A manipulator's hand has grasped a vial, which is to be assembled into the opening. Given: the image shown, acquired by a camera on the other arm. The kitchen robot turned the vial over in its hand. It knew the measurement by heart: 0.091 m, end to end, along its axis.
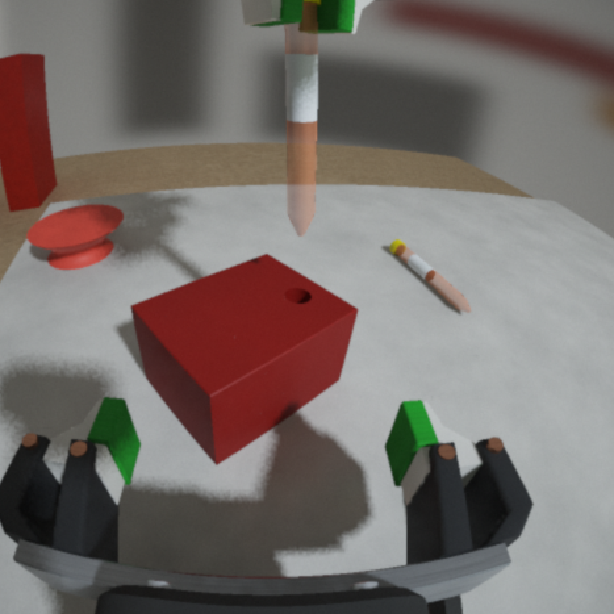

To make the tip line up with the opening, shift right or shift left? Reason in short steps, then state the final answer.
Tip at [300, 234], opening at [298, 295]
Gap along the axis ≈ 26.7 mm
Pushed straight in, it lands at [293, 291]
Its miss has a component of 4.6 px left
Scale that way ≈ 2.36 px/mm
Offset = 4.6 / 2.36 = 1.9 mm
So: Right
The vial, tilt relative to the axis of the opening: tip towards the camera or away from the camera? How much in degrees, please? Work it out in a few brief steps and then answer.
If it were straight, the vial would be seen about 65° from end-on
It's seen about 62° from end-on
Its back end leans 65 - 62 = 3° towards the camera, so its tip points away from the camera
So: 3 degrees away
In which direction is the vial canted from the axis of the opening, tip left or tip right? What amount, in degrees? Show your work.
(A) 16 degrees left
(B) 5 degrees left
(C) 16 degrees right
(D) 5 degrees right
Tip at [300, 234]
50 mm back along its center line: [301, 105]
If it were straight, that would be at [314, 105]
The difference has a component of 12.4 px left
At about 2.98 px/mm, that's 12.4 / 2.98 = 4.2 mm
Its back end leans asin(4.2 / 50) = 5° that way, so its tip points right
So: D
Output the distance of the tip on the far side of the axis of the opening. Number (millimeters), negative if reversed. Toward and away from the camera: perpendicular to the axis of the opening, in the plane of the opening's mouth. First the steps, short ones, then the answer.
Tip at [300, 234], opening at [298, 295]
Gap along the axis ≈ 26.7 mm
Pushed straight in, it lands at [293, 291]
Its miss has a component of 3.7 px away from the camera
Scale that way ≈ 1.33 px/mm
Offset = 3.7 / 1.33 = 2.8 mm
So: 2.8
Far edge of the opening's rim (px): [298, 288]
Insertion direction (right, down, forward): [-0.06, 0.82, 0.58]
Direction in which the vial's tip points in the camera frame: [0.03, 0.79, 0.62]
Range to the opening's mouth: 15.5 cm
